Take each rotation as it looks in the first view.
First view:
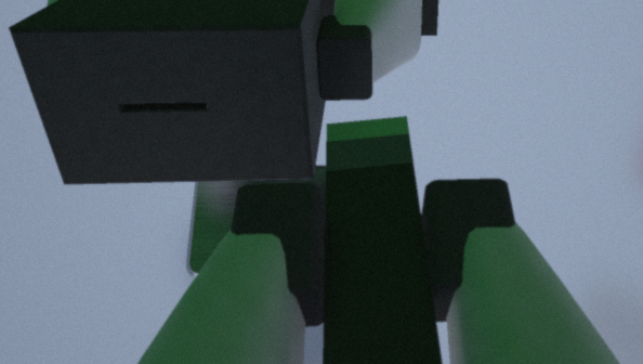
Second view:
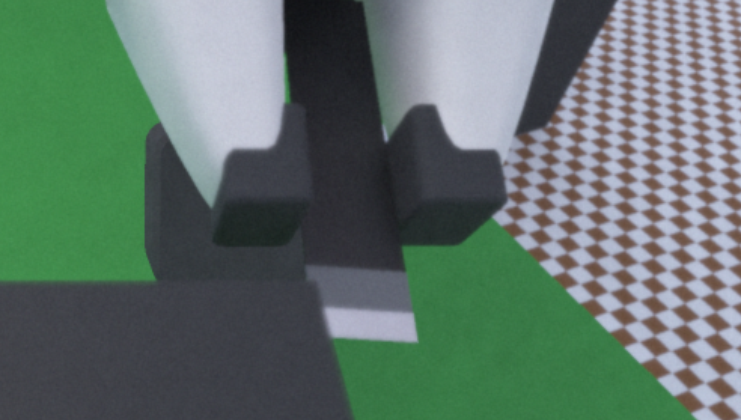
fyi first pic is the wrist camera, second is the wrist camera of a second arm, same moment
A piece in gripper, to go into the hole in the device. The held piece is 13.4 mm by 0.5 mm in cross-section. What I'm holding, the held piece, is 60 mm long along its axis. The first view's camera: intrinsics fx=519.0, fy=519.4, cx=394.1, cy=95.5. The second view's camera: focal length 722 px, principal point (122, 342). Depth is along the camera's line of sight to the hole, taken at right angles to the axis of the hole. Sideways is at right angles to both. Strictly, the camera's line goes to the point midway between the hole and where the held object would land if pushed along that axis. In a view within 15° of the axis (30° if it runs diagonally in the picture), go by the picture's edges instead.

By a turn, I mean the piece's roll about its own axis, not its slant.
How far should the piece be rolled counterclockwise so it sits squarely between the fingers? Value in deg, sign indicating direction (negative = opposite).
-4
